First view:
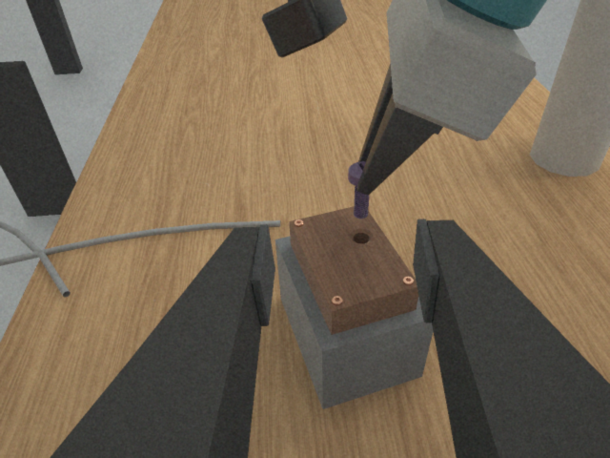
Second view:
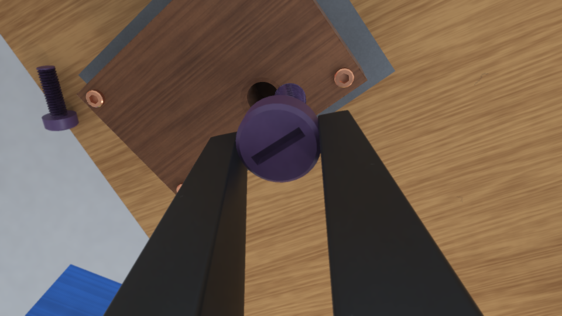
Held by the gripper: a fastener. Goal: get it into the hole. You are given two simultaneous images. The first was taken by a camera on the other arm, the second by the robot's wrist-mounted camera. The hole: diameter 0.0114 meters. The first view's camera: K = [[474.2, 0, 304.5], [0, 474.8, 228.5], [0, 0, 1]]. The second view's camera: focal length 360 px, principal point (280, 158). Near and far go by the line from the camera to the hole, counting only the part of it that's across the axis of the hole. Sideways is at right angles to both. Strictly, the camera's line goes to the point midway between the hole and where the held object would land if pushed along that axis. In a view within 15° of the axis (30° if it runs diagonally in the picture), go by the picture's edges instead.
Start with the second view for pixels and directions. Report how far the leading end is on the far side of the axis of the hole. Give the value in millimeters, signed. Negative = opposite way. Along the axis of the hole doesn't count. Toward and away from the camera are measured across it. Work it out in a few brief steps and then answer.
The second view: leading end at (290, 98), hole at (262, 99)
The first view: leading end at (360, 214), hole at (361, 236)
Let g be the gap along the axis, d the offset away from the second view's camera, and s the offset to the right in the second view
s ≈ 8.3 mm
In the second view it looks -4.4 mm out along the axis: 0.32 g + 0.94 d - 0.1 s = -4.4
In the first view it looks 14.4 mm out along the axis: 0.74 g - 0.36 d + 0.56 s = 14.4
Solving: g = 9.7 mm, d = -7.1 mm
So: -7.1
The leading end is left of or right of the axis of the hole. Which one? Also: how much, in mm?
Right, 8.3 mm
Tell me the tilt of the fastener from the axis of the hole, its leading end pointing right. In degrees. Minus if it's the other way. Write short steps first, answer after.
Leading end at (290, 98)
30 mm back along its center line: (280, 134)
If it were straight, that would be at (280, 134)
The difference has a component of 0.0 px left
At about 4.25 px/mm, that's 0.0 / 4.25 = 0.0 mm
Its back end leans asin(0.0 / 30) = 0° that way
So: 0
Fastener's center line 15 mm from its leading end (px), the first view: (361, 196)
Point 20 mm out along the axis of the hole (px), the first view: (363, 212)
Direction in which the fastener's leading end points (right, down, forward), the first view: [0.03, 0.75, 0.66]
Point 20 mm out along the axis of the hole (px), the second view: (252, 119)
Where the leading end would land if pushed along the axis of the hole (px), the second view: (292, 89)
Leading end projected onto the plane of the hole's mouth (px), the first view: (360, 225)
